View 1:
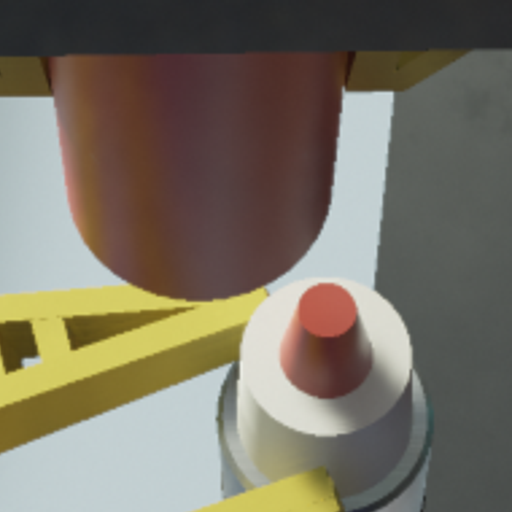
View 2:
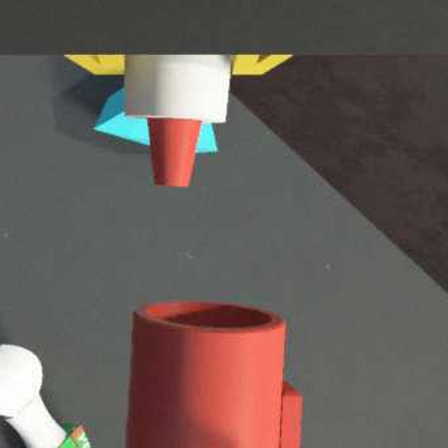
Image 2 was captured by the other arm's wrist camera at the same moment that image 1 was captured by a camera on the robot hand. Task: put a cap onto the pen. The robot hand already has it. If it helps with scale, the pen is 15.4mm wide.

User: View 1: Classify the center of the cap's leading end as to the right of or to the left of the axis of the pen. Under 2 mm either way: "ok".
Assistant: Left
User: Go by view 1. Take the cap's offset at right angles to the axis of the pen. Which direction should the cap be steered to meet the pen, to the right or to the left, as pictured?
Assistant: It should be steered to the right.
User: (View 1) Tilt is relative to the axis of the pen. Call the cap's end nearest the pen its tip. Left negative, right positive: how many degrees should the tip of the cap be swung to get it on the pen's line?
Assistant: 2°
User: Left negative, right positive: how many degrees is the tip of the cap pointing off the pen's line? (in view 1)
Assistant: -2°
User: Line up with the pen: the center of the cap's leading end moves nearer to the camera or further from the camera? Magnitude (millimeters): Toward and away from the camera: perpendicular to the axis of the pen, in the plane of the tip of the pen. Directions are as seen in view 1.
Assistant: 3 mm nearer
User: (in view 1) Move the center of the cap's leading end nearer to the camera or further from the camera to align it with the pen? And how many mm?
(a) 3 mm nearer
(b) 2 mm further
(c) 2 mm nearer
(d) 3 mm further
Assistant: a
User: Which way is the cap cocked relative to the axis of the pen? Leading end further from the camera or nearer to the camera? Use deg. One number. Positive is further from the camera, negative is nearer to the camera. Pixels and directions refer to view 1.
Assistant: 0
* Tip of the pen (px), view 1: [326, 309]
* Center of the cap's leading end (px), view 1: [199, 181]
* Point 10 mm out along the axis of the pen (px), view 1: [328, 254]
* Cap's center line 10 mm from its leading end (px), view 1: [198, 113]
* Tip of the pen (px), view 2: [171, 185]
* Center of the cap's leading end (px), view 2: [208, 314]
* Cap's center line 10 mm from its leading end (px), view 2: [204, 395]
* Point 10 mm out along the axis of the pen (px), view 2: [167, 260]
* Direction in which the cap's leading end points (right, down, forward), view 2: [0.06, -1.00, 0.07]
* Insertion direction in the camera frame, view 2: [0.05, -0.99, 0.11]
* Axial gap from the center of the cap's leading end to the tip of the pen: 16 mm
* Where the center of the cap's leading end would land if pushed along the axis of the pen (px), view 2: [214, 188]
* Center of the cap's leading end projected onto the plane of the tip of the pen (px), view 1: [208, 273]
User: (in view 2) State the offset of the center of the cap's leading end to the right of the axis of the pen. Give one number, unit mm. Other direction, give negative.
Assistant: +6
